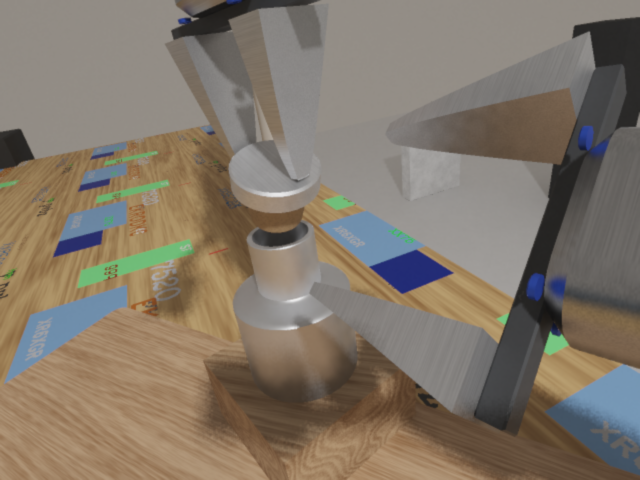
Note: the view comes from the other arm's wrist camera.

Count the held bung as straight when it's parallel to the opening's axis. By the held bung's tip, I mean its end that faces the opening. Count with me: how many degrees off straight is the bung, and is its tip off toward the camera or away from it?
21.6 degrees, away from the camera.
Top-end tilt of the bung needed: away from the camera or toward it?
The top end needs tilting 21.6° away from the camera.
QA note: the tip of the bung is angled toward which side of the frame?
Left
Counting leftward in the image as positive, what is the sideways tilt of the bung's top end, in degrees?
-6.6°
